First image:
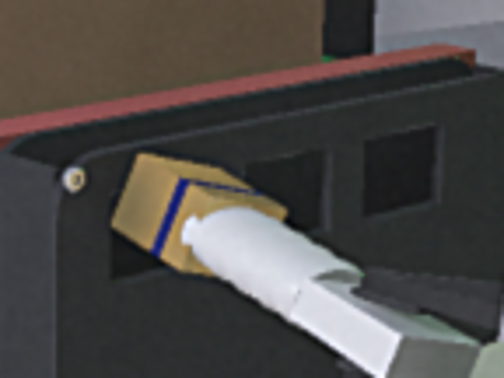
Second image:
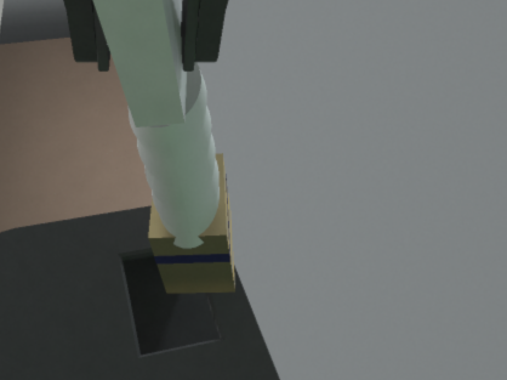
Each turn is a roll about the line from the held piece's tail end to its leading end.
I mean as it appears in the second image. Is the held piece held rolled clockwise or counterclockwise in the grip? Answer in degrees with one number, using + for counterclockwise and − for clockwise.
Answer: -5
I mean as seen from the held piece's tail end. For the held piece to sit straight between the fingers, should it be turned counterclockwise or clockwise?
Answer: Counterclockwise
